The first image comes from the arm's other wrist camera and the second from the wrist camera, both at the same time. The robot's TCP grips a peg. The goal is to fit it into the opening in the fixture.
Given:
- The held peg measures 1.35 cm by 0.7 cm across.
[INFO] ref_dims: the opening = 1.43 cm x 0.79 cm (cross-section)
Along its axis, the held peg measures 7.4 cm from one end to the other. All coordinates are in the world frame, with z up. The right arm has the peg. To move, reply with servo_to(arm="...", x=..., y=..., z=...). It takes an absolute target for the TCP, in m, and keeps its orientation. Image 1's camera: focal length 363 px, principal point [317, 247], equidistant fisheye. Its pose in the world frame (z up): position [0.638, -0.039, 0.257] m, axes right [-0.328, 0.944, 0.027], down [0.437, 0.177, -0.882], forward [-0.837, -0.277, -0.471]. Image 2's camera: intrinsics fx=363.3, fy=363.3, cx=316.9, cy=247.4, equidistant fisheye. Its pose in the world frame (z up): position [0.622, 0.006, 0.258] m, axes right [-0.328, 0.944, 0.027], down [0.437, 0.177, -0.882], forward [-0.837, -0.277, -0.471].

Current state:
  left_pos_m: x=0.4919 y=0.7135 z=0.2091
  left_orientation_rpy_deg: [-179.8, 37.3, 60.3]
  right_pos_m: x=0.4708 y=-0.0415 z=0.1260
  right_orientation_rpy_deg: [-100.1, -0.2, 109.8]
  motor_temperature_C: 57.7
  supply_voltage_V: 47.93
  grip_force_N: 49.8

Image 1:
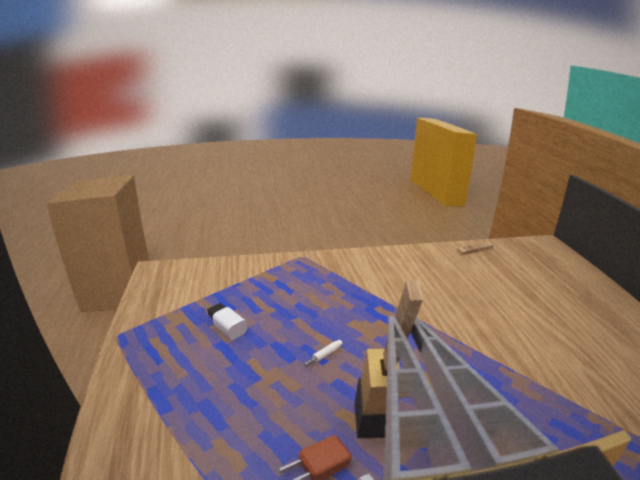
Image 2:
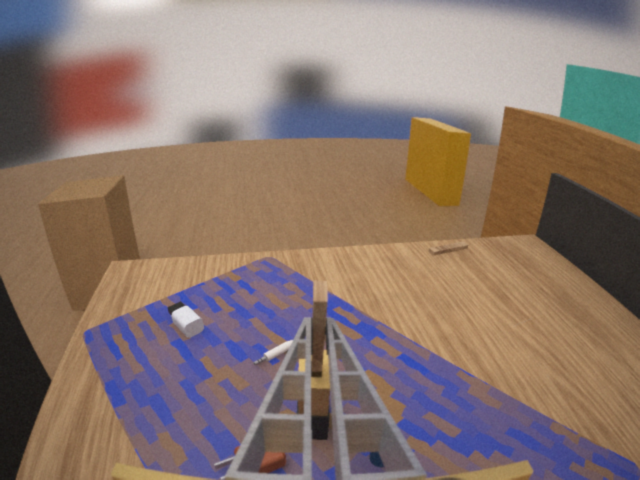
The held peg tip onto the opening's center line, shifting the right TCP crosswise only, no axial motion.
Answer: servo_to(arm="right", x=0.4692, y=-0.0420, z=0.1262)

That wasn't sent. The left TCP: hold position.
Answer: servo_to(arm="left", x=0.4919, y=0.7135, z=0.2091)

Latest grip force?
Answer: 49.8 N
